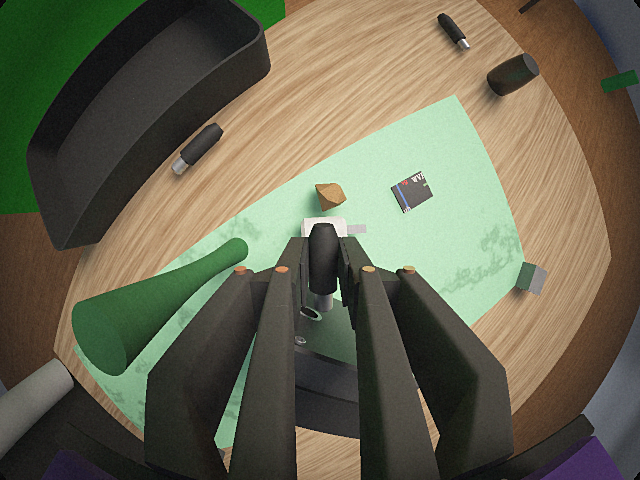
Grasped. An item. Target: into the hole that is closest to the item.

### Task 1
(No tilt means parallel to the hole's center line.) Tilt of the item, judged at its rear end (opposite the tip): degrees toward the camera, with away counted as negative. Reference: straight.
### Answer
17°
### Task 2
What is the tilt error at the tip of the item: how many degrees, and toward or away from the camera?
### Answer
17° away from the camera
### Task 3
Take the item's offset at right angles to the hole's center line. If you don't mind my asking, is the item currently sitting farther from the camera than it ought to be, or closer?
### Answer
farther
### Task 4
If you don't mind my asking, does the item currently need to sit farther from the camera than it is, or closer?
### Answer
closer
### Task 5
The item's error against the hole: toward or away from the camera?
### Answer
Away
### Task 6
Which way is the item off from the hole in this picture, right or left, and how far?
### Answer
Right, 6 mm
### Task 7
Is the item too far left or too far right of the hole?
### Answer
right
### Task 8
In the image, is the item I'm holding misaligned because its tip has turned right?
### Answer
Yes
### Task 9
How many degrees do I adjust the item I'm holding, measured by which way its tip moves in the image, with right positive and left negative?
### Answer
-23°
